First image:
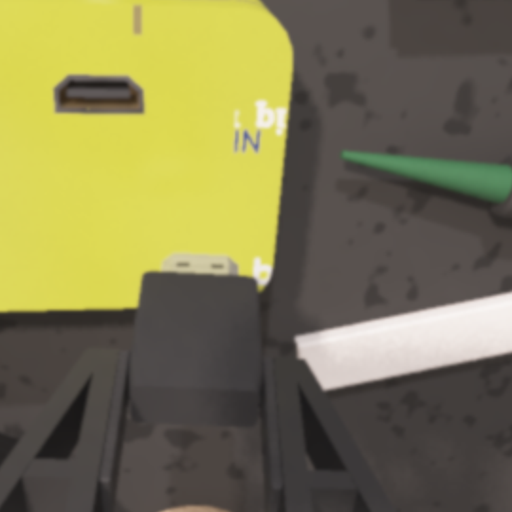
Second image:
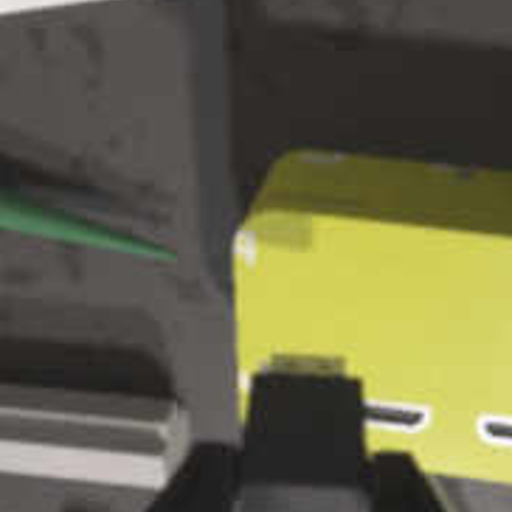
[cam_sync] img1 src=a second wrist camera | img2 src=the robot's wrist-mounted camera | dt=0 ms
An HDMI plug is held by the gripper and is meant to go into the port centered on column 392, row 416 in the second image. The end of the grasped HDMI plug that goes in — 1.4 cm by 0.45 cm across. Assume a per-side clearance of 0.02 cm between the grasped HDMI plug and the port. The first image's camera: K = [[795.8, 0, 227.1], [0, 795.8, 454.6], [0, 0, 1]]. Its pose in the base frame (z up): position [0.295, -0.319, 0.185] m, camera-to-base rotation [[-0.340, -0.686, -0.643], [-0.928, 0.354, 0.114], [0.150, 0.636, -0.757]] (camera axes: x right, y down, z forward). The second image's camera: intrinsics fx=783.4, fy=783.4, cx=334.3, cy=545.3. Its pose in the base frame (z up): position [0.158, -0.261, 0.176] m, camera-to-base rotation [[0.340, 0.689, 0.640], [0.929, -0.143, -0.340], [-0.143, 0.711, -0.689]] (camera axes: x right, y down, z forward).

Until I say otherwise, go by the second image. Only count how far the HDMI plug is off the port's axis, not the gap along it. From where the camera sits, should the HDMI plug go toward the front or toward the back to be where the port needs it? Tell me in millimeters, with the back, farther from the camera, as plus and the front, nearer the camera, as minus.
+21.8 mm
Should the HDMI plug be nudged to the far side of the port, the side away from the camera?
Yes
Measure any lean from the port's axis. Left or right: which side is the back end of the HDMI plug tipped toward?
Right
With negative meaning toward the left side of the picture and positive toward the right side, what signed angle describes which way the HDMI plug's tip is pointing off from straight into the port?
-7.8°
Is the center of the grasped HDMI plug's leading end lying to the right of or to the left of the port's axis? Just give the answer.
Left
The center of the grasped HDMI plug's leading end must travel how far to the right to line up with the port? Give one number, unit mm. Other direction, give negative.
19.1
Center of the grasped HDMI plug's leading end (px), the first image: [200, 264]
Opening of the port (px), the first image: [99, 94]
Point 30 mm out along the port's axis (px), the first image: [104, 152]
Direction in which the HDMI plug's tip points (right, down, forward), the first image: [0.00, -0.68, 0.73]
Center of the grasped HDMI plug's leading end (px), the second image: [307, 364]
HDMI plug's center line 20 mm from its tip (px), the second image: [305, 425]
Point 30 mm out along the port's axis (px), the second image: [378, 506]
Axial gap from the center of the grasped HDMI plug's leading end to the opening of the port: 19.7 mm
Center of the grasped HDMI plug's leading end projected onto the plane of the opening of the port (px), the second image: [323, 311]
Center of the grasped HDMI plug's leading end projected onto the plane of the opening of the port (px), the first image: [188, 220]
